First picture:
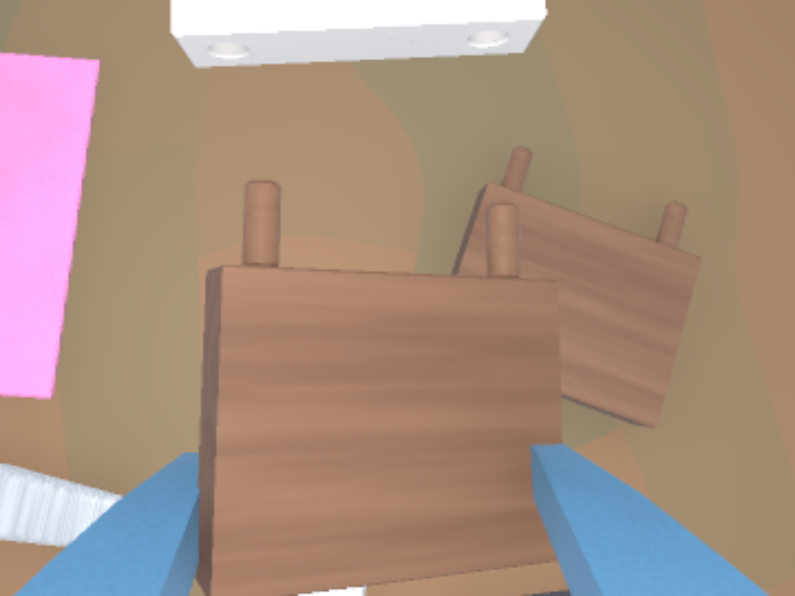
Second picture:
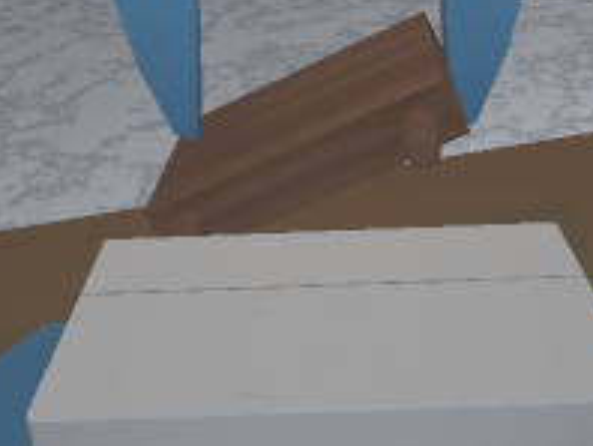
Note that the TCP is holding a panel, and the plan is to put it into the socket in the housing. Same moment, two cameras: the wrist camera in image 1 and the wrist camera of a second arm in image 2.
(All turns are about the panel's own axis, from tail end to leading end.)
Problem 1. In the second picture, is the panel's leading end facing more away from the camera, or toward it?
Toward

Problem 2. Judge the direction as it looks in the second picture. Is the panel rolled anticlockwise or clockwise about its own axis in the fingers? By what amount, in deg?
Anticlockwise, 24 degrees

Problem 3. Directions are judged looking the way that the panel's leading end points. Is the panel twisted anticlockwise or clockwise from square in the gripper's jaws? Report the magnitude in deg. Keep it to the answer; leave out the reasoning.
Clockwise, 24 degrees

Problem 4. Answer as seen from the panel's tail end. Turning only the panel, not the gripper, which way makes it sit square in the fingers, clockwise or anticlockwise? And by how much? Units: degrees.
Anticlockwise, 24 degrees
